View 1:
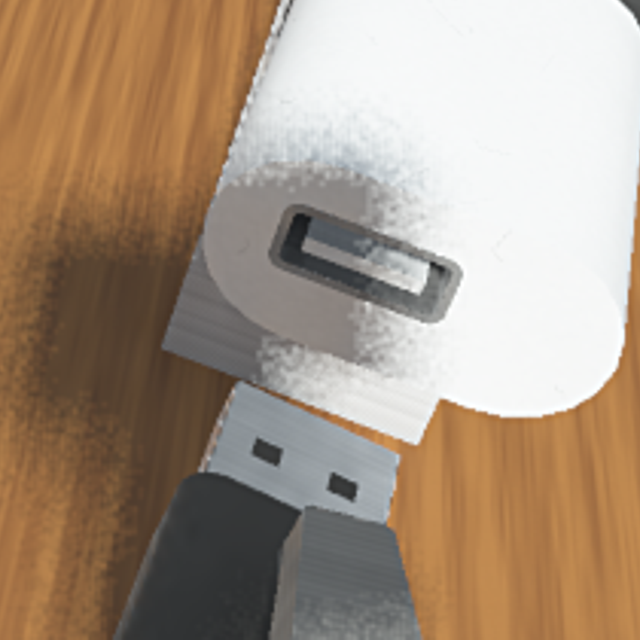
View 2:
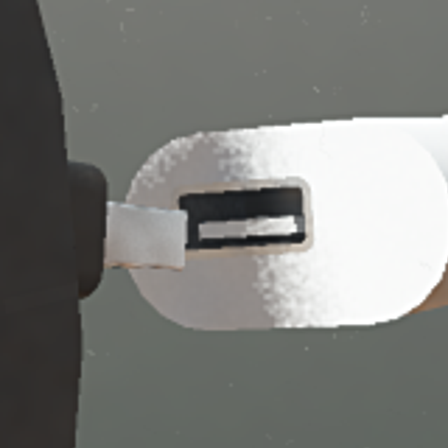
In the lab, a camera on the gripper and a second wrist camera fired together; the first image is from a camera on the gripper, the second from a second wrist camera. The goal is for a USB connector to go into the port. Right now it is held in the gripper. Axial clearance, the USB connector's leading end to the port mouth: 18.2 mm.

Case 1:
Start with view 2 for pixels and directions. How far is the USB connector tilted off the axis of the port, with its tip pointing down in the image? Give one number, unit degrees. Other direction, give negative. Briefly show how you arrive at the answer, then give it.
Tip at (122, 239)
10 mm back along its center line: (43, 232)
If it were straight, that would be at (45, 247)
The difference has a component of 16.0 px up in the image
At about 13.68 px/mm, that's 16.0 / 13.68 = 1.2 mm
Its rear end leans asin(1.2 / 10) = 7° that way, so its tip points down in the image
So: 7
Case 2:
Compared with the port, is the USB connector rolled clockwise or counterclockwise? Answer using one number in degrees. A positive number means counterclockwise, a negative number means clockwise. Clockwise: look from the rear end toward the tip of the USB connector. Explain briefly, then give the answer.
Across its tip, its midline runs from (120, 268) to (123, 210)
Matched to the port, that would run from (122, 267) to (122, 210)
So it's rolled about 4° clockwise
So: -4
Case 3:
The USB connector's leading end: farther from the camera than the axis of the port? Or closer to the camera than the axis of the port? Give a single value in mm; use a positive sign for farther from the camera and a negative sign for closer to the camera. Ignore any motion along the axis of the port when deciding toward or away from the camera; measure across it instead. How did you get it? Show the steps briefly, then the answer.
View 2: tip at (122, 239), port at (241, 218)
View 1: tip at (307, 439), port at (364, 264)
Let g be the gap along the axis, d the offset away from view 2's camera, and s the offset downward in view 2
s ≈ 0.6 mm
In view 2 it looks 9.4 mm out along the axis: 0.49 g + 0.87 d = 9.4
In view 1 it looks 12.2 mm out along the axis: 0.64 g - 0.04 d + 0.76 s = 12.2
Solving: g = 18.4 mm, d = 0.5 mm
So: 0.5
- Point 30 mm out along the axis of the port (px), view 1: (279, 571)
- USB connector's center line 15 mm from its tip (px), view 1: (262, 595)
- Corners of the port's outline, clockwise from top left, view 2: (178, 194), (302, 185), (306, 243), (181, 250)
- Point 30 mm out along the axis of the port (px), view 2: (36, 240)
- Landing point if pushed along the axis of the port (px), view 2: (237, 226)
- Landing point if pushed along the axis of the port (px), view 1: (356, 267)
